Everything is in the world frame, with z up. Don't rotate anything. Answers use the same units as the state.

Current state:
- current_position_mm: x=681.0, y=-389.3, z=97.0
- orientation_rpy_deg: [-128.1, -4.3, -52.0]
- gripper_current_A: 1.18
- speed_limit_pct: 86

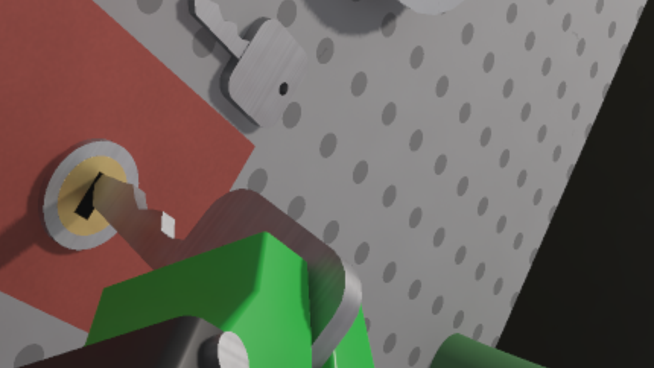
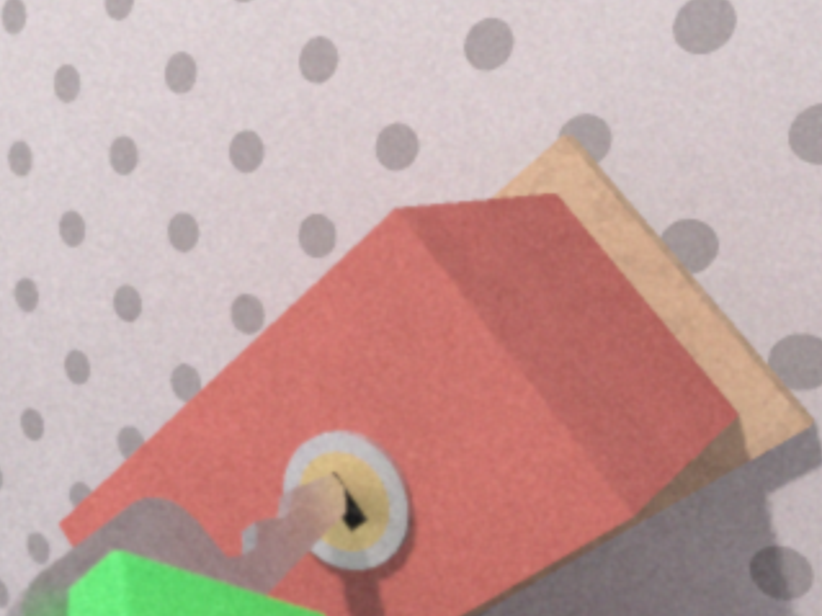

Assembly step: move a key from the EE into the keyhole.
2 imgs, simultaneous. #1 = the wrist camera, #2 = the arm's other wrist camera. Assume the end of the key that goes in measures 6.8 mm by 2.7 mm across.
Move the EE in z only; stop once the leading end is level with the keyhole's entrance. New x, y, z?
x=681.0, y=-389.3, z=96.6
